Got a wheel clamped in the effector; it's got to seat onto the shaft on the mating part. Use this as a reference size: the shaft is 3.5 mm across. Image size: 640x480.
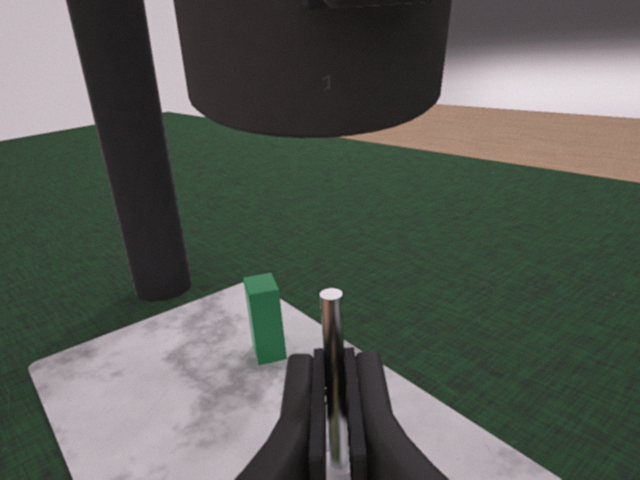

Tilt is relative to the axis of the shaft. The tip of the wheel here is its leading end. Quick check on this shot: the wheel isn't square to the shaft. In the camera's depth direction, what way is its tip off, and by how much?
Away from the camera, 11°
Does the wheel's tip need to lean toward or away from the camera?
It needs to lean toward the camera.
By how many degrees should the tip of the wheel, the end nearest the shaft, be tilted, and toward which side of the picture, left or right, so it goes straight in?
2° to the right
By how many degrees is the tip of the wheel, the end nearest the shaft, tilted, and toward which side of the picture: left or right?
2° to the left
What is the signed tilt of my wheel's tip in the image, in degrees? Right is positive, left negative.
-2°
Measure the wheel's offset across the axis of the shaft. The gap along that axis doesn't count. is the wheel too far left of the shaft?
yes
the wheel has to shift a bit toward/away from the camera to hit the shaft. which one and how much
toward, 6.8 mm
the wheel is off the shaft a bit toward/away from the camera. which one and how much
away, 6.8 mm
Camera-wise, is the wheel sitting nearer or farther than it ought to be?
farther
